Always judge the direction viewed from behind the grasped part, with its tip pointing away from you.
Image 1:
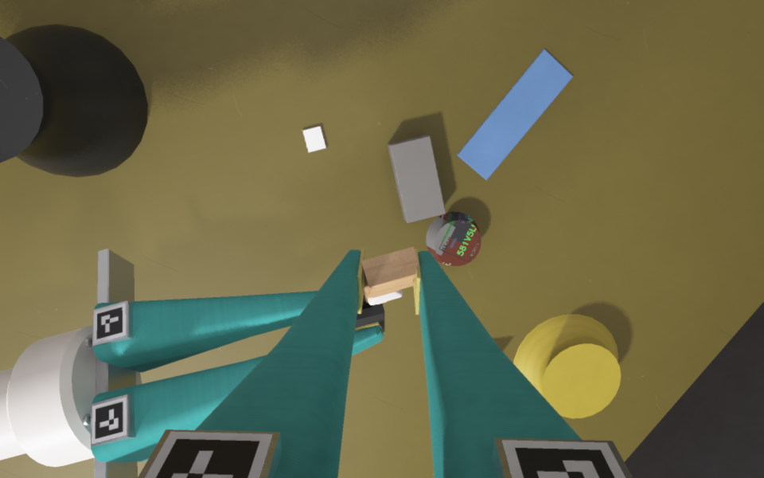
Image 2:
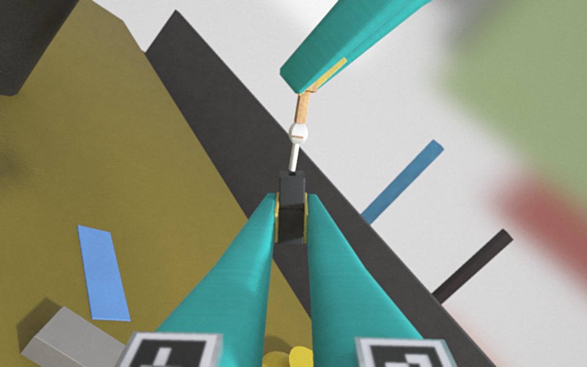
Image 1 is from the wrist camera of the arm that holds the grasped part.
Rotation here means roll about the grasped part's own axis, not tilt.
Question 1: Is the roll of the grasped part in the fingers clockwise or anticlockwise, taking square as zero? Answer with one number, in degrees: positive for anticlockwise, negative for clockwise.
+18
